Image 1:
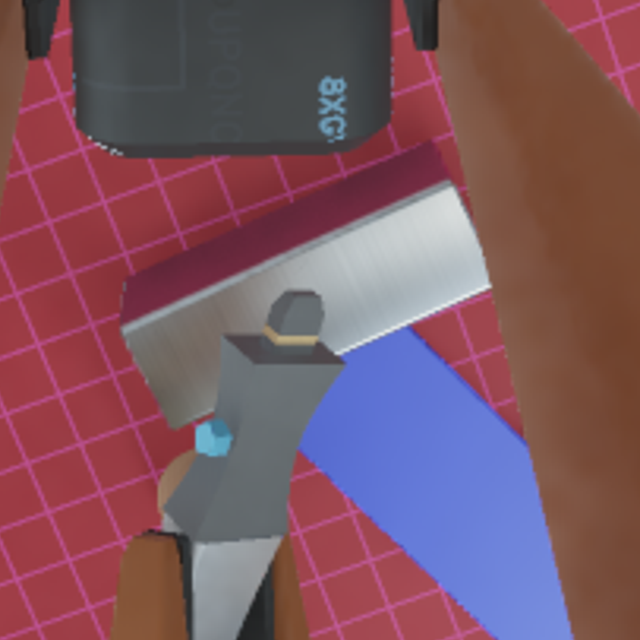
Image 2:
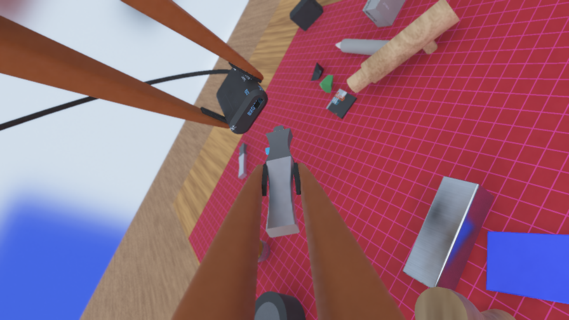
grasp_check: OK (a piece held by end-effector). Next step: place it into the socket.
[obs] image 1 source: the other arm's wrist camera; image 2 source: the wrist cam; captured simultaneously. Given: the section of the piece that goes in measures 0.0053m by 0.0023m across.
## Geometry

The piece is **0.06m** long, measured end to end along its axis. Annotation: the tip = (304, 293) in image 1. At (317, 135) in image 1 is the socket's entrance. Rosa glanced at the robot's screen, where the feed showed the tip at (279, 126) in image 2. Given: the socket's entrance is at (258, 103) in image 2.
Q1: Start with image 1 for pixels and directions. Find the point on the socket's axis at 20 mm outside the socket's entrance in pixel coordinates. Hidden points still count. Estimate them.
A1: (318, 331)
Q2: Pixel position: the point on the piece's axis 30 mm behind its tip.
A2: (210, 563)
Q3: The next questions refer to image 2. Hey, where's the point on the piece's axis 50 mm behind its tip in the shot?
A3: (282, 209)
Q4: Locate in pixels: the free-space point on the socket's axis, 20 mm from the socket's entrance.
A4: (269, 119)
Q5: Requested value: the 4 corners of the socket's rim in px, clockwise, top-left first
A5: (259, 97), (263, 100), (257, 108), (253, 106)
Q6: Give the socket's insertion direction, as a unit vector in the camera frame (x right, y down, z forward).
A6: [-0.34, -0.55, 0.77]
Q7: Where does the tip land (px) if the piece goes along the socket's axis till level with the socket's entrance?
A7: (267, 110)
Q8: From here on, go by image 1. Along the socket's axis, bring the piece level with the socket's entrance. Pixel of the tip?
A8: (302, 107)
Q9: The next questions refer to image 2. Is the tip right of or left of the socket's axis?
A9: Right
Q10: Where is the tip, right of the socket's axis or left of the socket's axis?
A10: Right
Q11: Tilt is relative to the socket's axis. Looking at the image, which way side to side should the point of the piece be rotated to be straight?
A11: Left
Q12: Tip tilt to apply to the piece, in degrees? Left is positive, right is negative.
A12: +17°
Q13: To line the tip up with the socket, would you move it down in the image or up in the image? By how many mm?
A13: Up, 5 mm
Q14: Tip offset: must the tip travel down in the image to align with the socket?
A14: No
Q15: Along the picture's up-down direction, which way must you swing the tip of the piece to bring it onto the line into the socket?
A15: Downward
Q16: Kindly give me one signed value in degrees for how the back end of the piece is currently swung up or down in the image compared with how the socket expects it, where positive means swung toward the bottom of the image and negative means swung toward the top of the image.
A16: +11°
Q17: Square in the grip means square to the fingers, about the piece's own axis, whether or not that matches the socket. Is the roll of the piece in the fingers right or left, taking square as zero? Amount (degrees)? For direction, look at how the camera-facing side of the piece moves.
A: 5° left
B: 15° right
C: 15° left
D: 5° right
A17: C
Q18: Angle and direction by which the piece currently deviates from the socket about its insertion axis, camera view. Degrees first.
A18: 35° clockwise
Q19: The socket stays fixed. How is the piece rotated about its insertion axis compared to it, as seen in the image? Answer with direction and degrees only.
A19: clockwise 35 degrees
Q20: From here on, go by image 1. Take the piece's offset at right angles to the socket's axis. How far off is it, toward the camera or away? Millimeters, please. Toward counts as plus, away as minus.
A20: -7 mm
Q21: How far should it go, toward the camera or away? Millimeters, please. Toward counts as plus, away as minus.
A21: +7 mm
